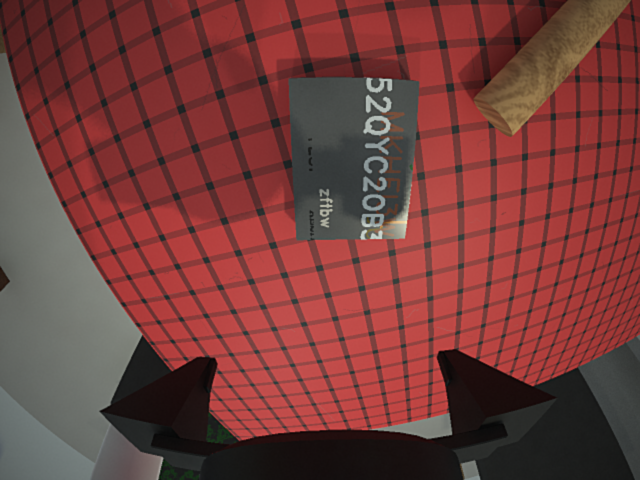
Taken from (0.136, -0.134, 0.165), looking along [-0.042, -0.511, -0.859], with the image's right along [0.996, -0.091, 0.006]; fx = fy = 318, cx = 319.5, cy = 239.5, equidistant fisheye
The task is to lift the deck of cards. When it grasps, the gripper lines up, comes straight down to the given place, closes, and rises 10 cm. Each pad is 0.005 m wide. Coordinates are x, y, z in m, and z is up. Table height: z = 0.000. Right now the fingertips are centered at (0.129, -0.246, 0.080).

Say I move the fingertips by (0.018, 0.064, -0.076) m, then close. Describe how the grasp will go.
It's held firmly, and lifts cleanly.

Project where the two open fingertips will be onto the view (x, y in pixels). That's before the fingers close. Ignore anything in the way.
(255, 163) and (438, 159)
